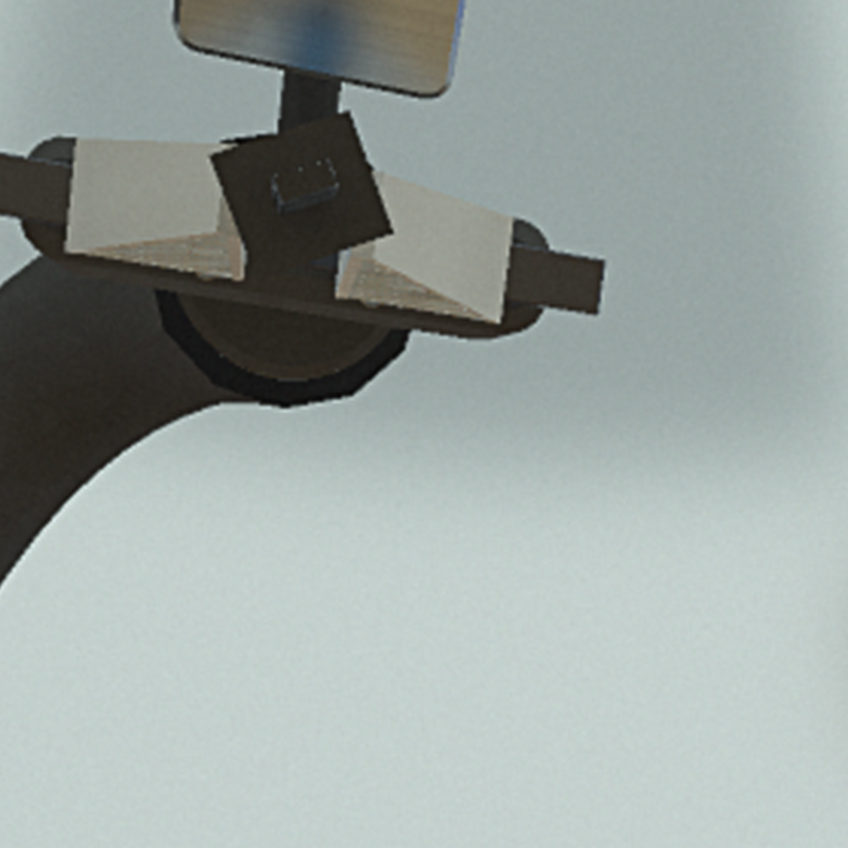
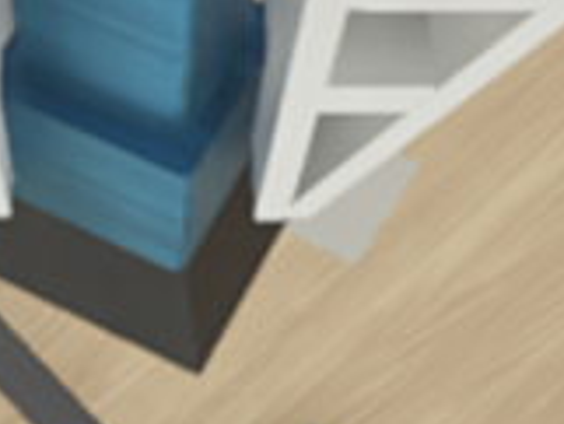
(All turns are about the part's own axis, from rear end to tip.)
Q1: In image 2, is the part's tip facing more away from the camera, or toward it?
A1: away

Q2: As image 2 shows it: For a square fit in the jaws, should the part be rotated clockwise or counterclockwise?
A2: counterclockwise

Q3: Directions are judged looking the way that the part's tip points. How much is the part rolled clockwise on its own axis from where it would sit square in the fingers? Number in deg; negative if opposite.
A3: 27.7
